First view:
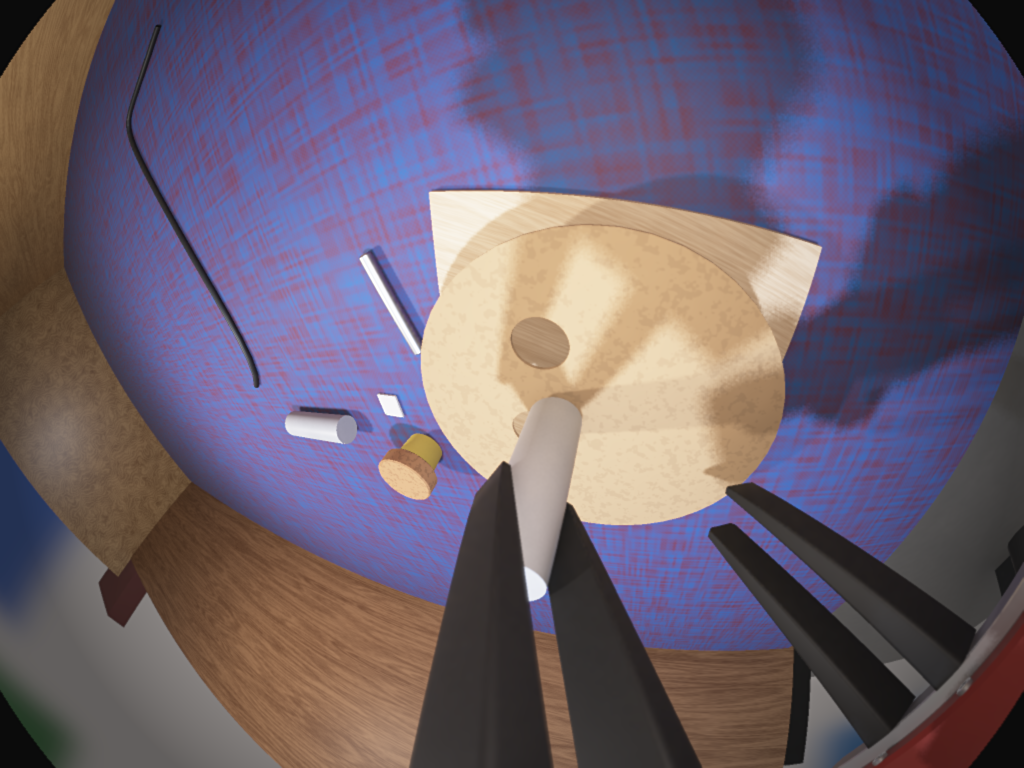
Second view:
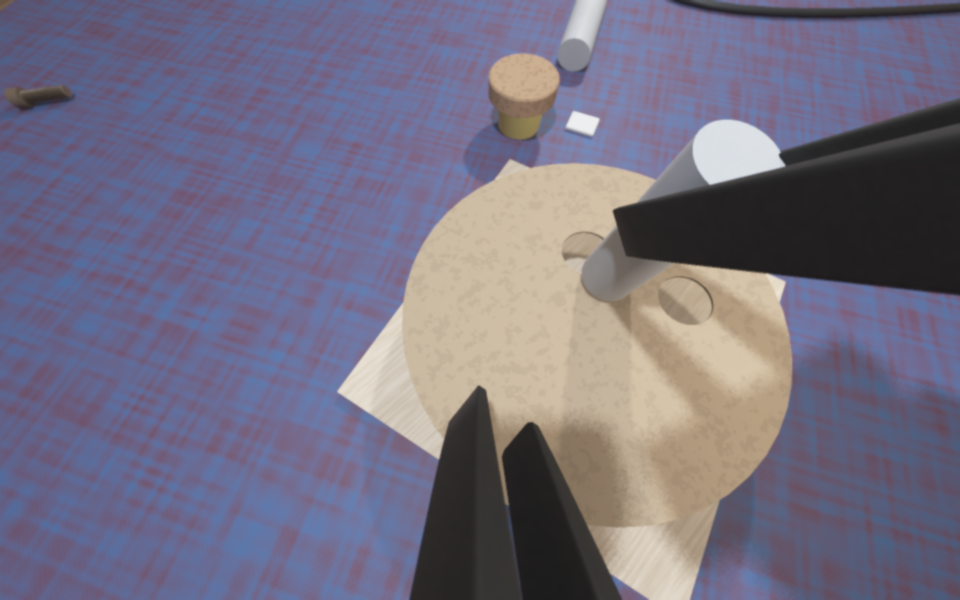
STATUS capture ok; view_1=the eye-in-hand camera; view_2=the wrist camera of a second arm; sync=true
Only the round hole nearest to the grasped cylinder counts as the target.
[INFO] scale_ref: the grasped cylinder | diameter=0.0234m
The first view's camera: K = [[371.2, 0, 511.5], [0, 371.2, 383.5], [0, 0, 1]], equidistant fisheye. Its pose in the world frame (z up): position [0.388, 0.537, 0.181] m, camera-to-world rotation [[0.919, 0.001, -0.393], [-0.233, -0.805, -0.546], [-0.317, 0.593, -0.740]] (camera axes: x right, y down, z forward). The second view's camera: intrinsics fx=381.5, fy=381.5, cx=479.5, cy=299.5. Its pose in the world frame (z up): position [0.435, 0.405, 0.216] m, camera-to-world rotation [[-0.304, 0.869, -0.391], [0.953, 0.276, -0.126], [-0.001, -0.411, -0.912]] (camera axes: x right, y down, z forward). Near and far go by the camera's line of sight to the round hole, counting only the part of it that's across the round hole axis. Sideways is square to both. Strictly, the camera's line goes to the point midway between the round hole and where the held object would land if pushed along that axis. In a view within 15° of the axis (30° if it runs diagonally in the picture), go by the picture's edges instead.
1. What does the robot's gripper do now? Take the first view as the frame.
Tilt the grasped cylinder's back end 8 degrees to the far side, pivoting on its tip. Shift the grasped cylinder 6.2 mm left and 14.2 mm to the far side. Then slide it straight in.
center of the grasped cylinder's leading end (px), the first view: (555, 420)
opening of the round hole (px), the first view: (536, 430)
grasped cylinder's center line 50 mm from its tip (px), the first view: (528, 507)
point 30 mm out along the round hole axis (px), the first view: (516, 479)
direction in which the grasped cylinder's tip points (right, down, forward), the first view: [0.26, -0.49, 0.83]
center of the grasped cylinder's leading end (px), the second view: (607, 275)
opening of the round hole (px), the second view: (587, 252)
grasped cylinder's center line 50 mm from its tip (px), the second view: (672, 218)
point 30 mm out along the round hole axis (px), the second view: (606, 212)
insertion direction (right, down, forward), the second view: [0.00, 0.41, 0.91]
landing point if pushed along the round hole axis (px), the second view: (604, 279)
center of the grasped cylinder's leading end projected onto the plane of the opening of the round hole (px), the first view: (557, 414)

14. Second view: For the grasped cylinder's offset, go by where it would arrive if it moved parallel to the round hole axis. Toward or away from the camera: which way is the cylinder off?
Toward the camera
